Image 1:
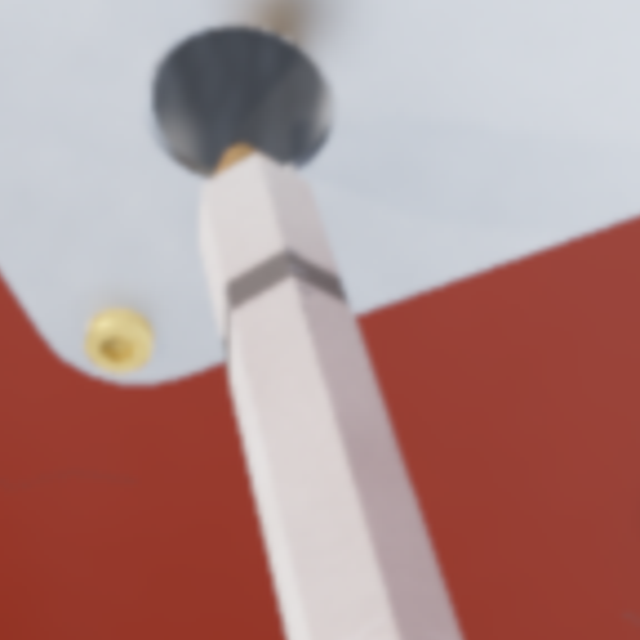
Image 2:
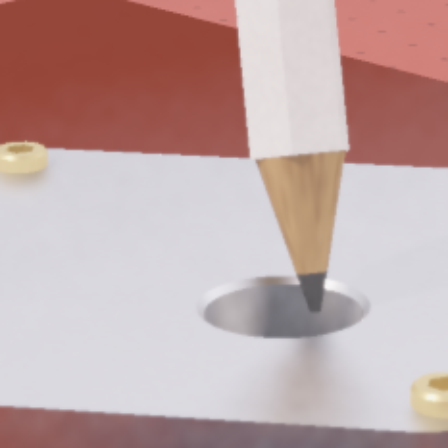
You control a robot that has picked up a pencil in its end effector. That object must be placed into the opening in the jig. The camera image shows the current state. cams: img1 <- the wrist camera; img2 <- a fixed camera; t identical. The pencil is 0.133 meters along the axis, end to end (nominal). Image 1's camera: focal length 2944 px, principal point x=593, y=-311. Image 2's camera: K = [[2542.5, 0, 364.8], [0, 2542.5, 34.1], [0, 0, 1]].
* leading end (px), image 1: x=236, y=146
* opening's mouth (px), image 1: x=238, y=106
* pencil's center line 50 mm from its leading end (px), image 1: x=322, y=455
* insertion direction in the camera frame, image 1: [0.00, -0.46, 0.89]
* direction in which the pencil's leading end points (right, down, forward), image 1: [-0.22, -0.21, 0.95]
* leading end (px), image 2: x=315, y=312
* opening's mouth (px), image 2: x=283, y=306
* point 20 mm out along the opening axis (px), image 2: x=282, y=74
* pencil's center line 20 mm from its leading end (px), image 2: x=292, y=70
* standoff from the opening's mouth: 0 mm
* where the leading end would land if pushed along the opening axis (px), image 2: x=315, y=315
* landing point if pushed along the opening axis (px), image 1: x=236, y=143
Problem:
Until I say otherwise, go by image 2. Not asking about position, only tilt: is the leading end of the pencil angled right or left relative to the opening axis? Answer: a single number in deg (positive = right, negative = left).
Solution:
6
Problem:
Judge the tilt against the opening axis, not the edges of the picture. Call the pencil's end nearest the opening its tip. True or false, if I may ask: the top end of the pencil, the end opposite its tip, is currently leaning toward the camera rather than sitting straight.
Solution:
False
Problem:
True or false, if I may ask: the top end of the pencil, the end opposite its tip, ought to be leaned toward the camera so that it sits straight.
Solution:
True
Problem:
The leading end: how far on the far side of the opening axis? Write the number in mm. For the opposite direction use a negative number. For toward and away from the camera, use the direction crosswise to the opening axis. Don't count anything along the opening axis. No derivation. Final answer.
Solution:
-2
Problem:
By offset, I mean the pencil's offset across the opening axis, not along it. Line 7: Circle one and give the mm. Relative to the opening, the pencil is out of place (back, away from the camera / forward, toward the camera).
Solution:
Forward, toward the camera, 2 mm
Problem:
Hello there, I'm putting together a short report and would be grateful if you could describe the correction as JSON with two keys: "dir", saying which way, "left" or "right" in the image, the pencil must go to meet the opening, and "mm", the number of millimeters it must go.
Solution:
{"dir": "left", "mm": 3}
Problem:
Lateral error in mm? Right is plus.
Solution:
3 mm
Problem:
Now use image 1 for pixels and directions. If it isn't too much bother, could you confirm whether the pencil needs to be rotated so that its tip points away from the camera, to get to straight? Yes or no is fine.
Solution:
No
